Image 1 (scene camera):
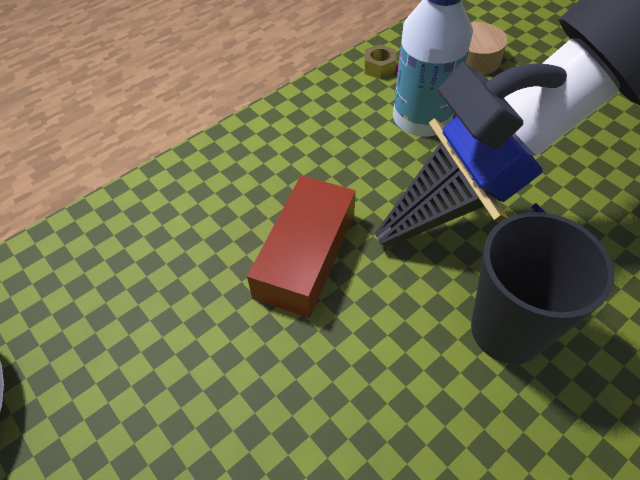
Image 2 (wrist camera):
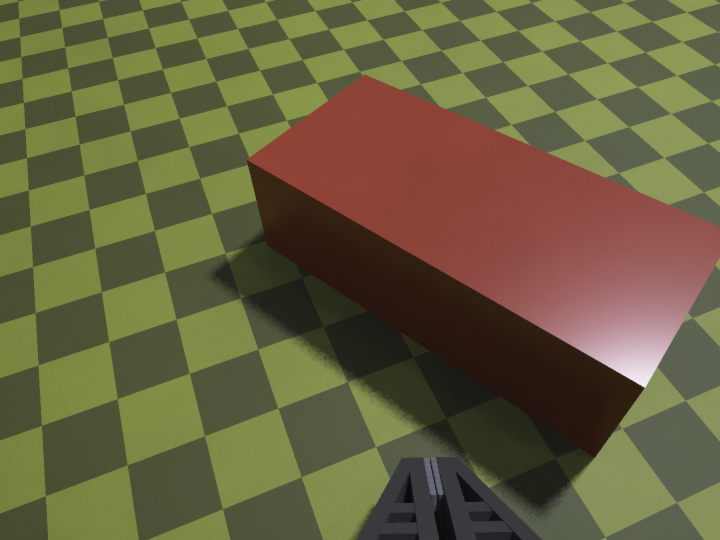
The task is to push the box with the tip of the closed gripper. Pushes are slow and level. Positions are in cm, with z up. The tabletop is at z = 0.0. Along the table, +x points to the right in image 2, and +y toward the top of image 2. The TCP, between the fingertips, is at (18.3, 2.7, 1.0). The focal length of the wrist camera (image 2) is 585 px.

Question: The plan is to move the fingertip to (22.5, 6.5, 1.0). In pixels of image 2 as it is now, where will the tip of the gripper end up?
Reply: (588, 320)

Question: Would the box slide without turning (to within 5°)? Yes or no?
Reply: No
